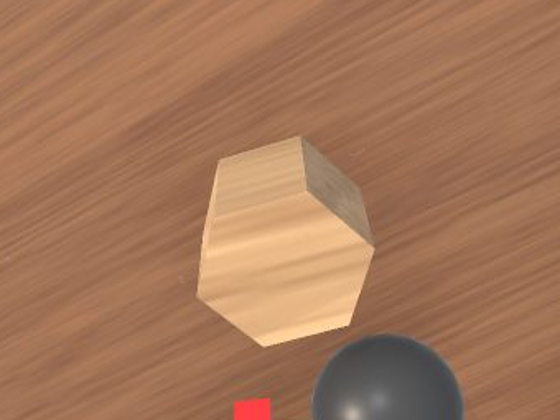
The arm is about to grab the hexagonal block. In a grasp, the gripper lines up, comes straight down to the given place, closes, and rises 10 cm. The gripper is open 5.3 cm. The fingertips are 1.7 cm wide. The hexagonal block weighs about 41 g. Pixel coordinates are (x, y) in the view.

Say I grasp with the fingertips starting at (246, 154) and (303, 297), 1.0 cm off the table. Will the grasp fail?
No
